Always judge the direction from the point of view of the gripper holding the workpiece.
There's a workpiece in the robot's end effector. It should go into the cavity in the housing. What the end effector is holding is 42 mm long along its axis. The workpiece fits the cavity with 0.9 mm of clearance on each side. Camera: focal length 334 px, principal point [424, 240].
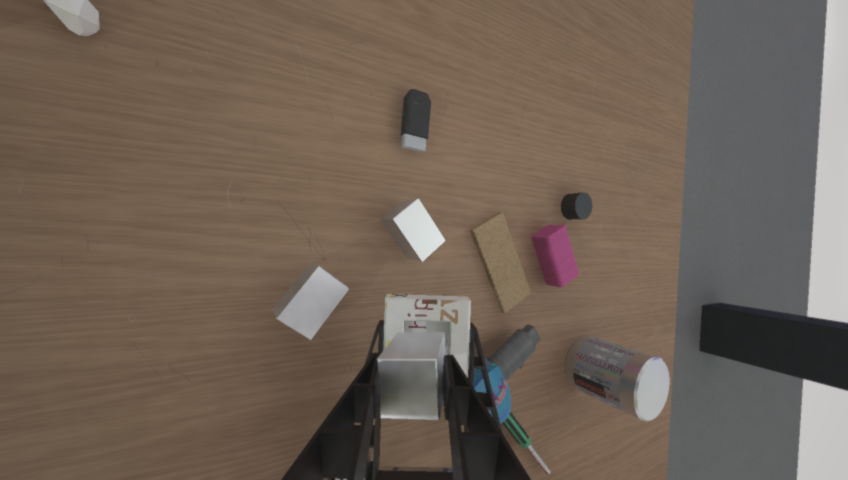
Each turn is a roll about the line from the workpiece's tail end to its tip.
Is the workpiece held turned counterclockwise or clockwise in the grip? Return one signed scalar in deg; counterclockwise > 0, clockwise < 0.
+5
